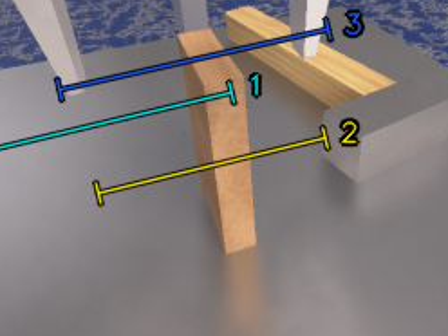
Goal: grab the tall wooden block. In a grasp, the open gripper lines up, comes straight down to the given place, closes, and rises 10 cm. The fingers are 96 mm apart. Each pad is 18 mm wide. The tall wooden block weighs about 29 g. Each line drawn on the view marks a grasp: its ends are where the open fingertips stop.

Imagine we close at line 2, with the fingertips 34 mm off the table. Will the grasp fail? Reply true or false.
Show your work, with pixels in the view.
Open fingertips: (98, 193) and (325, 137)
Way in: clear.
The fingers overlap it by 46 mm from their tips.
Width at the pads: 13 mm
Once gripped, the pads press on it head-on.
Weight: about 29 g
Center of mass: (218, 143), 5 mm horizontally from the middle of where it's gripped
The pads can hold that.
Answer: false
